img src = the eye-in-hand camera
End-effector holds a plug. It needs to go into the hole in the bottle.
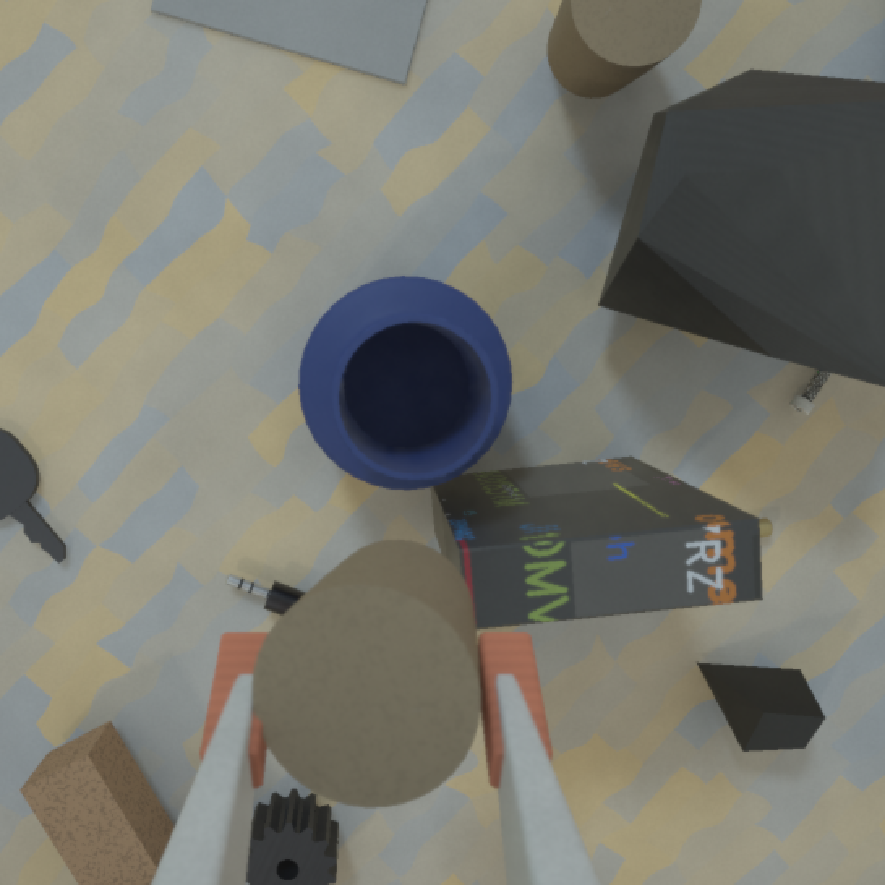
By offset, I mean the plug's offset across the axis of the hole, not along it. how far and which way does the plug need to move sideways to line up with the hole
4 mm right

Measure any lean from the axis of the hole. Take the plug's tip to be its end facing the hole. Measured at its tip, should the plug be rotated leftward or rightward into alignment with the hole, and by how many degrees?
Leftward, 8.7°

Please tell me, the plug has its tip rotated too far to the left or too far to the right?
Too far to the right.

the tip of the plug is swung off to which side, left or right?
right

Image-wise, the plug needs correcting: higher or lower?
Higher

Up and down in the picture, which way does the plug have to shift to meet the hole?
Up

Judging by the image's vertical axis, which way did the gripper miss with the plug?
Down
